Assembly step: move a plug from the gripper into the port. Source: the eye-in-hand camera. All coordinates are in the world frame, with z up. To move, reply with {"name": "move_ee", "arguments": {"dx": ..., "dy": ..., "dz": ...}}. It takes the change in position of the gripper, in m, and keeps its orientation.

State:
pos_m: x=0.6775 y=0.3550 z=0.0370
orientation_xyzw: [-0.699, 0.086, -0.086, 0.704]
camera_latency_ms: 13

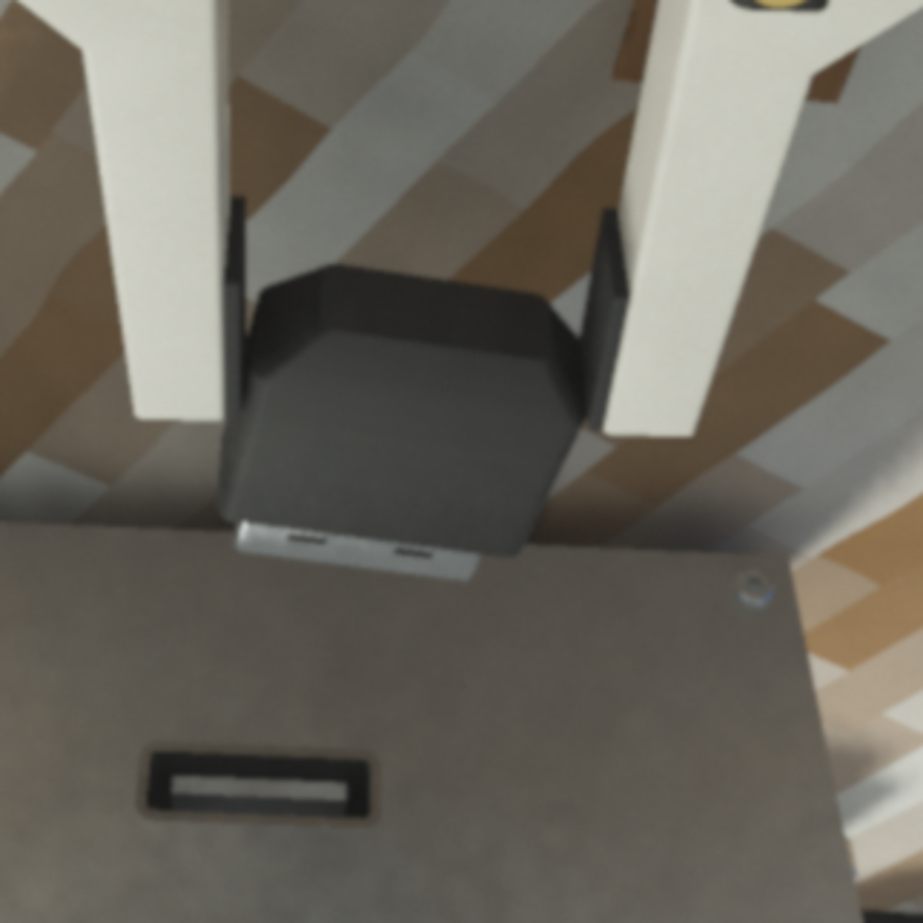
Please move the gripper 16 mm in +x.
{"name": "move_ee", "arguments": {"dx": 0.0160, "dy": 0.0000, "dz": 0.0000}}
